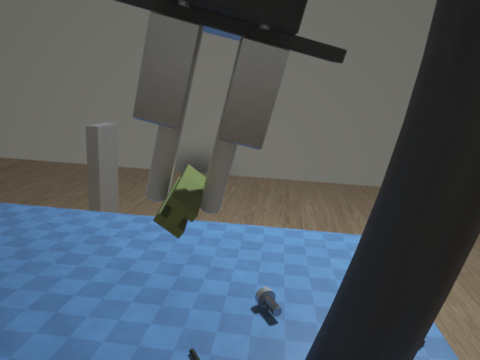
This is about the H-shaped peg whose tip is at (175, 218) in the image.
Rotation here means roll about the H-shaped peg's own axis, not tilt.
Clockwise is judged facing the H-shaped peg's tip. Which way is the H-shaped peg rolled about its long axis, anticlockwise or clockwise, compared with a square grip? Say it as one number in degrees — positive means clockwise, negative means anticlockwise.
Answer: 24
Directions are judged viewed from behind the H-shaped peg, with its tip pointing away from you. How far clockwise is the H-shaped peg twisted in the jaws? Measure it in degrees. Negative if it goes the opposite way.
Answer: -24
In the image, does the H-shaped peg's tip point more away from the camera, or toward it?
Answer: Toward
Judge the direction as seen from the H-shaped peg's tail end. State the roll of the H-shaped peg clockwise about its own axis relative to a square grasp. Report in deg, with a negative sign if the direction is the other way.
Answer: -24
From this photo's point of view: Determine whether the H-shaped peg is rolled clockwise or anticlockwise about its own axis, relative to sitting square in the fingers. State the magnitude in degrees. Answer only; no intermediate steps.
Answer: 24 degrees clockwise
